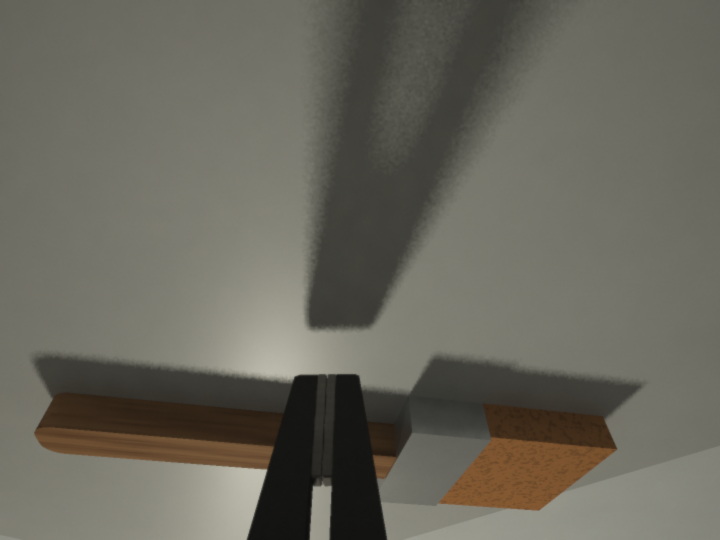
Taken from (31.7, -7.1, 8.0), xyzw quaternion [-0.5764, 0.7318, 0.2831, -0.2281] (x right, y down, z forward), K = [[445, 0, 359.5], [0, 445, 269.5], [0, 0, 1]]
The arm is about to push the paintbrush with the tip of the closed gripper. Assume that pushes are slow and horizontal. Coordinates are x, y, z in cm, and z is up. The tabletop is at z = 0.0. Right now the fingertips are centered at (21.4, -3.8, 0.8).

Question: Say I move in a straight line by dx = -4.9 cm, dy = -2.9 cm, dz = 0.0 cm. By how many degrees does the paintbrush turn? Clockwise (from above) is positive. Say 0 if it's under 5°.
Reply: 12
